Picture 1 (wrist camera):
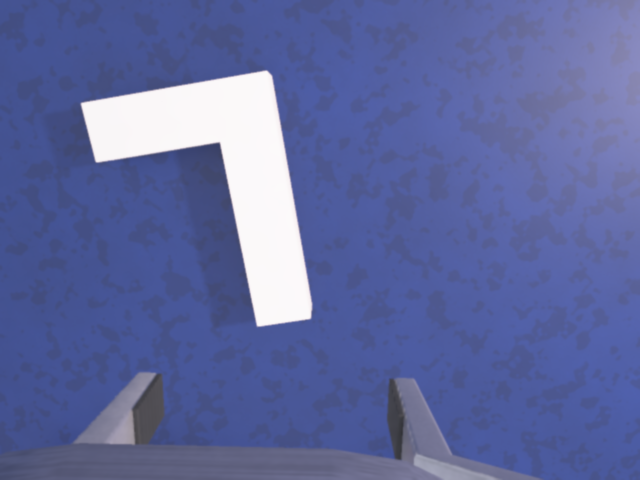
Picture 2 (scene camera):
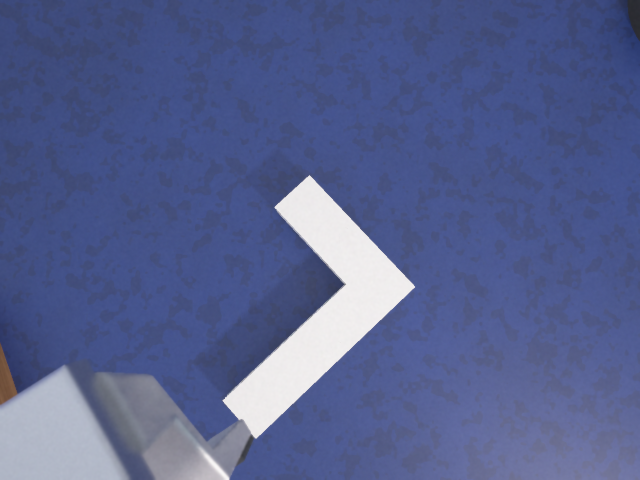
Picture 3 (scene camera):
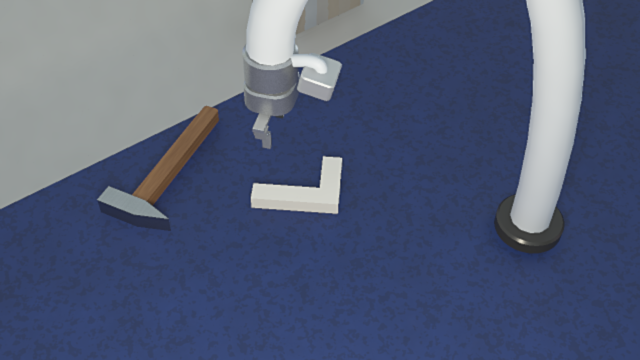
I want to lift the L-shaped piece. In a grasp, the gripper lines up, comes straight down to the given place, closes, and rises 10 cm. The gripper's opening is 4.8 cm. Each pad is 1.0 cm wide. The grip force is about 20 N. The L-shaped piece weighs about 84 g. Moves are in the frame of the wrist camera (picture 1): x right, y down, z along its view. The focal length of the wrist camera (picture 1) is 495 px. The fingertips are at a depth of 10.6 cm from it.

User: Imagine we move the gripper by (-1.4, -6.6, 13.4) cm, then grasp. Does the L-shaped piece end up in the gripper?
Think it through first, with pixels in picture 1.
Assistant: Open fingertips: (220, 172) and (319, 174)
Their height above the table: 1.0 cm
Way in: clear.
The fingers overlap it by 1.0 cm from their tips.
Width at the pads: 2.8 cm
Once gripped, the pads press on it about 10° from head-on.
Weight: about 84 g
Center of mass: (229, 176), 1.4 cm horizontally from the middle of where it's gripped
The pads can hold that.
Answer: Yes.
